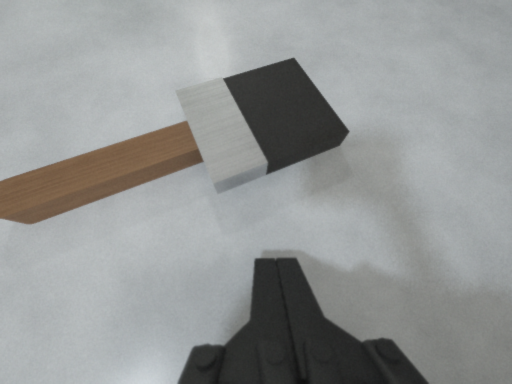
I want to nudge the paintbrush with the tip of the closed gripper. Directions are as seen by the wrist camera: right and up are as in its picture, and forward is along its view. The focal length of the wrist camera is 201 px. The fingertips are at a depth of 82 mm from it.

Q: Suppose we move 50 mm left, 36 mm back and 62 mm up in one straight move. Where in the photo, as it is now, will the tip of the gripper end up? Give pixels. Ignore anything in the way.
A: [73, 63]

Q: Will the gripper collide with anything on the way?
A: No.

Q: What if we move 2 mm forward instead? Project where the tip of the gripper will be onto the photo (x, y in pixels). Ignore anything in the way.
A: [275, 268]

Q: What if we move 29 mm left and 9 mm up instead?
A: [203, 247]
